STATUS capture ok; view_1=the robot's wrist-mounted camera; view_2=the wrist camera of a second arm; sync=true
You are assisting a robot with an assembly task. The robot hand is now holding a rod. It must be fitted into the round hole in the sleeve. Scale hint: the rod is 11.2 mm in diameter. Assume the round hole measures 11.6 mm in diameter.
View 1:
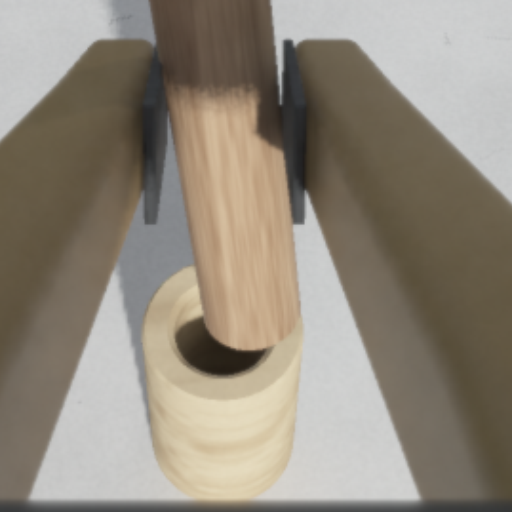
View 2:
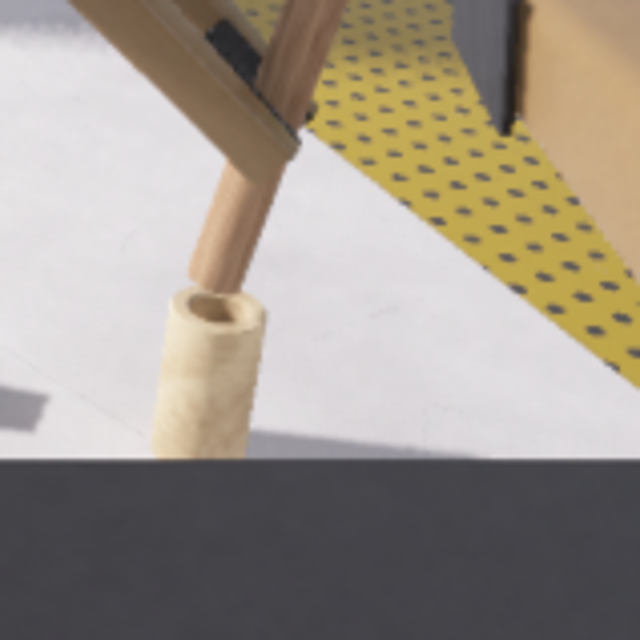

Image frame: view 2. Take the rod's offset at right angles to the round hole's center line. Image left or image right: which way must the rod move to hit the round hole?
Image right
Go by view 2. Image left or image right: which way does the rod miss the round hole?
Image left
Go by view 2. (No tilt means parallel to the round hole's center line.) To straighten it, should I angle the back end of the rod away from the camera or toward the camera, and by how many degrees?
Toward the camera, 4.0 degrees
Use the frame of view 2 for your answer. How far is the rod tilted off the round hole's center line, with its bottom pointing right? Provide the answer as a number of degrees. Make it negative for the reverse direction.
-10.7
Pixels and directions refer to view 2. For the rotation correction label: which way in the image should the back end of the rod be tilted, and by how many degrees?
Left, 10.7°
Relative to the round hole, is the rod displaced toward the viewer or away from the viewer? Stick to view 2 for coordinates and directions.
Toward the viewer
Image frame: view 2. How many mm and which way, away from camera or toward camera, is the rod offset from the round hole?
3.1 mm toward the camera.
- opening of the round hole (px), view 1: (222, 328)
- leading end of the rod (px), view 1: (251, 310)
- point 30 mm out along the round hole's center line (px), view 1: (222, 193)
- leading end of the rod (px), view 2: (213, 280)
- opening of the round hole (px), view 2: (219, 307)
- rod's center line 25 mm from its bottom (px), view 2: (255, 164)
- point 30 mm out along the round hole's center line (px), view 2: (240, 168)
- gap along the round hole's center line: 7.3 mm
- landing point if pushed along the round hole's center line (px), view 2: (208, 313)
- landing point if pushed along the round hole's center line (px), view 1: (250, 338)
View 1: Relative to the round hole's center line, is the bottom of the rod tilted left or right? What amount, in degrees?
5.6° right
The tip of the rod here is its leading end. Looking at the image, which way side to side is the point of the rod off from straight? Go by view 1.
Right
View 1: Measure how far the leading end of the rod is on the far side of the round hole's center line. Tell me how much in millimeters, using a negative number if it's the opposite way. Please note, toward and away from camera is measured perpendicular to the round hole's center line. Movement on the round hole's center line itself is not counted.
-1.3
